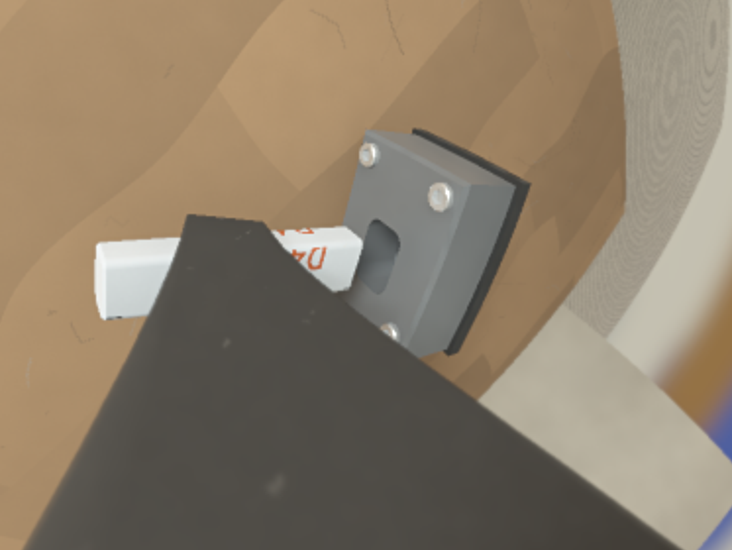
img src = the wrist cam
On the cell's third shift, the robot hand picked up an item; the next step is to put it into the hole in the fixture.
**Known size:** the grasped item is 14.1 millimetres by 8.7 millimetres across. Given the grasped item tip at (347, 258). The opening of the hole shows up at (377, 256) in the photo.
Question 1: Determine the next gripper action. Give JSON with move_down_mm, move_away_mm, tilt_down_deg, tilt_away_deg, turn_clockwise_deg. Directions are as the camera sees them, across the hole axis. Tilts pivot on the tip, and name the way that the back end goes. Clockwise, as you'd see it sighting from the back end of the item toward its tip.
{"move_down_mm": 0.5, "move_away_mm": 0.7, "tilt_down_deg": 0, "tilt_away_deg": 0, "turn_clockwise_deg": 0}
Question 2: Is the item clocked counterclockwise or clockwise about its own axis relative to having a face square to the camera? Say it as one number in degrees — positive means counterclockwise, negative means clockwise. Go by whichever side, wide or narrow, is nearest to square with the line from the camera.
-34
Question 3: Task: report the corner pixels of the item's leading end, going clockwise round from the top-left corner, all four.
(345, 227), (363, 242), (348, 288), (332, 272)
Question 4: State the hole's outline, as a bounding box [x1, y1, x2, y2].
[356, 219, 399, 294]
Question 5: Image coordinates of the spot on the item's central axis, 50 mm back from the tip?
(146, 278)
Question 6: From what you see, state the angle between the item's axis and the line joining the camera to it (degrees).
51 degrees
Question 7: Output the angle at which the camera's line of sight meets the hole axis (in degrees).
47 degrees
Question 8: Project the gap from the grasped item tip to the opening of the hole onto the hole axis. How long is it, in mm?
10.6 mm
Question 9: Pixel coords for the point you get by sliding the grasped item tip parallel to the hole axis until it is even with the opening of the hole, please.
(378, 255)
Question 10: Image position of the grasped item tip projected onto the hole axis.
(345, 260)
